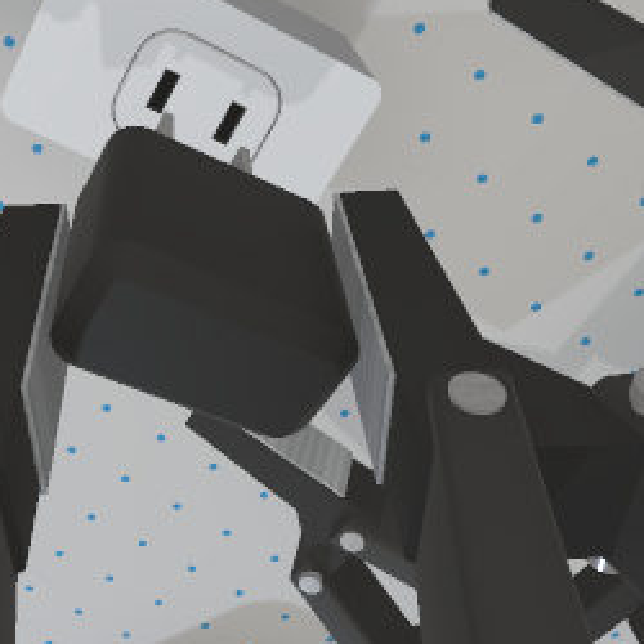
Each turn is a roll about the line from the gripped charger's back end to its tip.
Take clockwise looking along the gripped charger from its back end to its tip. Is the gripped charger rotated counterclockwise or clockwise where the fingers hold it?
Clockwise
